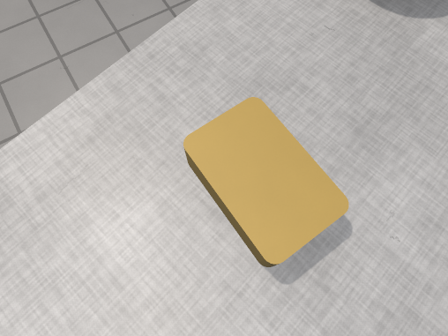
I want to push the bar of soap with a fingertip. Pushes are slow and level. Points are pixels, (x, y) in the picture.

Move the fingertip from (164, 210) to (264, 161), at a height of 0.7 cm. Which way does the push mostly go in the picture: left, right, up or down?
right

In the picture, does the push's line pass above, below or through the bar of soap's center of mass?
Above it

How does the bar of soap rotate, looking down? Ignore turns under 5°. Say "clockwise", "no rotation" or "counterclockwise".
clockwise
